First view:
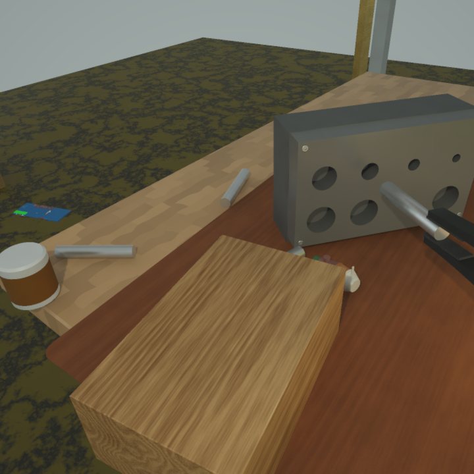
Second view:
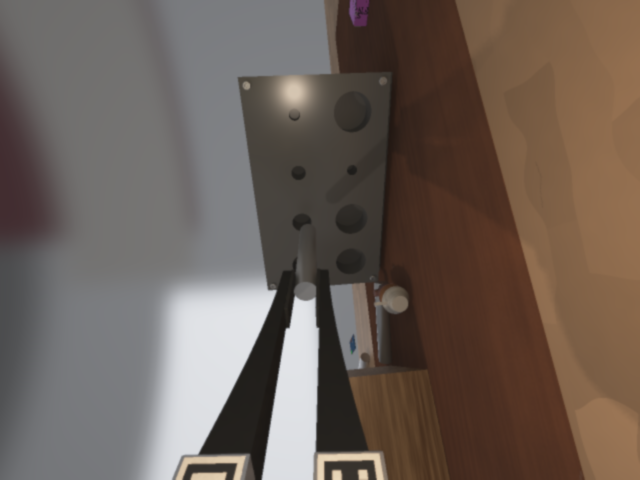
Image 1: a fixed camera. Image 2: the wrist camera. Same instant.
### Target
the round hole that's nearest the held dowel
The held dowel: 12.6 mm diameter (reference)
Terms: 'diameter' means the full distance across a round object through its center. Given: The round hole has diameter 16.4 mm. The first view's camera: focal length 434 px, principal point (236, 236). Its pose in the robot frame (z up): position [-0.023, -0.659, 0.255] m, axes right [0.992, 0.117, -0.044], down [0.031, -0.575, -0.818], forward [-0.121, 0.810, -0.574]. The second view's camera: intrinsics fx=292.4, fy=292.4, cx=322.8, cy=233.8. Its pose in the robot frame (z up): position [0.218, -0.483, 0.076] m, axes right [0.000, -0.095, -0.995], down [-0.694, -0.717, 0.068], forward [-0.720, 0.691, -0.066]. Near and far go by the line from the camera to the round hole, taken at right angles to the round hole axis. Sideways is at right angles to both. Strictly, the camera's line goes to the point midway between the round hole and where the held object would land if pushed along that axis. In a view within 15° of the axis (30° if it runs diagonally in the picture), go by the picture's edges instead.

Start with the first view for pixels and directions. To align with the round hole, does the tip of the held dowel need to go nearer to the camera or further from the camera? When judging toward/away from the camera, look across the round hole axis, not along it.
nearer

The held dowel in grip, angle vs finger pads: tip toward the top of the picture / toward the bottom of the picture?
up

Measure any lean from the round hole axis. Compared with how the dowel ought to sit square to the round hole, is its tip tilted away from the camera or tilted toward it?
Away from the camera

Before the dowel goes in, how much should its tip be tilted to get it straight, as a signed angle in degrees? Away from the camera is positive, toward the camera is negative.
-2°

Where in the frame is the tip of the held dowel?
(386, 188)

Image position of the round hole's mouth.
(370, 171)

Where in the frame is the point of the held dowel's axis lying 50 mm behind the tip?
(420, 215)

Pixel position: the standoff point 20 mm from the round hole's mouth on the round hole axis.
(381, 181)

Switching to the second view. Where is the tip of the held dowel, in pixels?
(308, 231)

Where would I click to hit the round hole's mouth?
(302, 222)

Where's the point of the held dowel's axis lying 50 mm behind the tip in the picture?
(306, 266)

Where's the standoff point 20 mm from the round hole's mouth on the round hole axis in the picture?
(302, 232)

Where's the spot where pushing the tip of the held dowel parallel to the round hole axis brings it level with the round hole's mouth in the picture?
(306, 219)

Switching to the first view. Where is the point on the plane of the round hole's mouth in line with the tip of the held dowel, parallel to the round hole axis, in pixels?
(372, 175)
